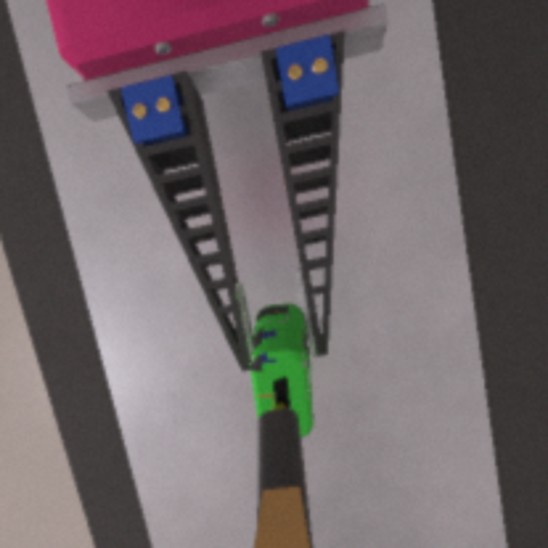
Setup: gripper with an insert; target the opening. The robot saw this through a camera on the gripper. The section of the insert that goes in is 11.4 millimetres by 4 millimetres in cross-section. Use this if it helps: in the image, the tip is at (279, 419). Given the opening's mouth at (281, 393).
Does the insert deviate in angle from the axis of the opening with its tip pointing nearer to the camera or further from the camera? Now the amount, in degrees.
further, 7°
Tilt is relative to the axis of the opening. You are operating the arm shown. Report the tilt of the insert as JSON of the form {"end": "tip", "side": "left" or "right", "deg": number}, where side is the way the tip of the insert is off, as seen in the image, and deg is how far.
{"end": "tip", "side": "left", "deg": 2}
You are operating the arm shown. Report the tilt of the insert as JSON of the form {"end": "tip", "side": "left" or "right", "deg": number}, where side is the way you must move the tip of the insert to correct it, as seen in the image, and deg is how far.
{"end": "tip", "side": "right", "deg": 2}
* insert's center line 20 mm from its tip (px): (281, 450)
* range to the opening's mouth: 21.6 cm
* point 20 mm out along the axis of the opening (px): (280, 426)
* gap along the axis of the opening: 0.0169 m
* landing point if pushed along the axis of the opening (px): (280, 391)
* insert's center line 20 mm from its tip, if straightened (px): (278, 458)
